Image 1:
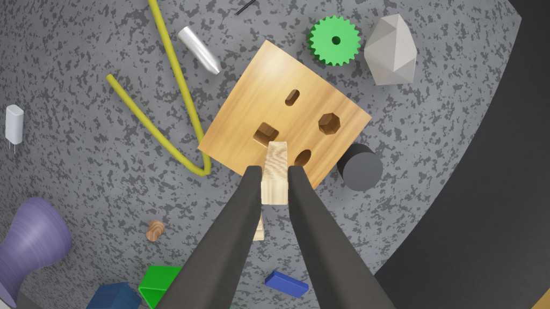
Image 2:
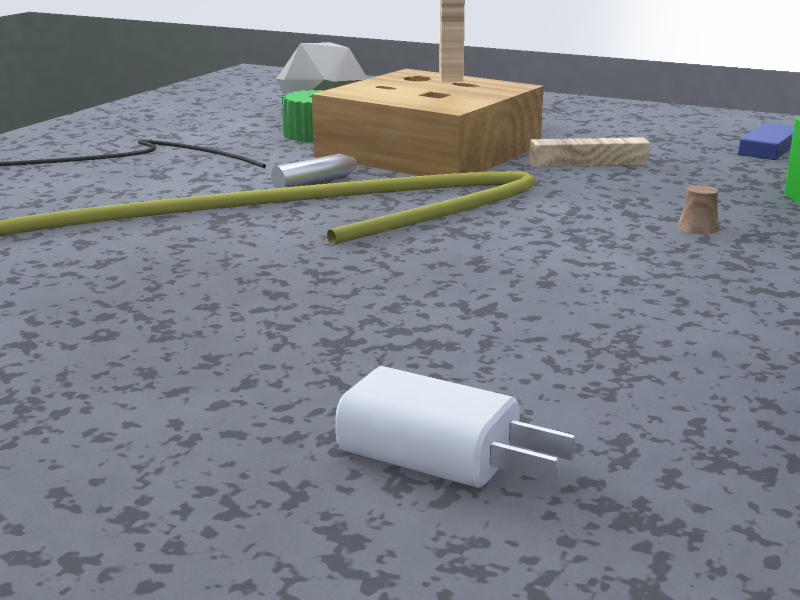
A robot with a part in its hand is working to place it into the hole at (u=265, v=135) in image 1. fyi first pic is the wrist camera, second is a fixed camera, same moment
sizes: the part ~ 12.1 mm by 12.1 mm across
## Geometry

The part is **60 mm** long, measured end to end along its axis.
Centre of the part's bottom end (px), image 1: (277, 150)
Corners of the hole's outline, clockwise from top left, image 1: (263, 121), (279, 132), (268, 148), (251, 137)
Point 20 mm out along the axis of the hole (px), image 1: (264, 144)
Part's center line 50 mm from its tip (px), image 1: (275, 183)
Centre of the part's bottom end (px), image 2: (451, 79)
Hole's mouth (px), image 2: (435, 94)
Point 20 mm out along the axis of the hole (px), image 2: (436, 55)
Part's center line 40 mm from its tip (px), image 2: (452, 1)
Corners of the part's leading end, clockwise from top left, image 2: (439, 77), (462, 76), (463, 82), (440, 82)
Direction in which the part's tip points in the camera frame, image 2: [0.01, 0.91, 0.41]
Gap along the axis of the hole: 6 mm
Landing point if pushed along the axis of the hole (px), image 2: (451, 91)
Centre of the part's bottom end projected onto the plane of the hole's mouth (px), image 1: (277, 147)

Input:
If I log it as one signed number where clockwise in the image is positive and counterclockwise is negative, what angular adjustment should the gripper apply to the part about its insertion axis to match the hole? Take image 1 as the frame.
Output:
34°

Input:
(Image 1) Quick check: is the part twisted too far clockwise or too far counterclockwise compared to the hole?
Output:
counterclockwise

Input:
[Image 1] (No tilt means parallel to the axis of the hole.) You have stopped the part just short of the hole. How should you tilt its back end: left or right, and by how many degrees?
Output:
Right, 2°

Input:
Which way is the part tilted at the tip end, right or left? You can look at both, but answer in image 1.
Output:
Right

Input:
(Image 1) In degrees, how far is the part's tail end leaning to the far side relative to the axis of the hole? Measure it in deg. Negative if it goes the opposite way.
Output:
-1

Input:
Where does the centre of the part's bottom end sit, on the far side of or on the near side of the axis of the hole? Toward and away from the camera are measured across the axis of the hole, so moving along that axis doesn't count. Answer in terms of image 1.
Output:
Far side
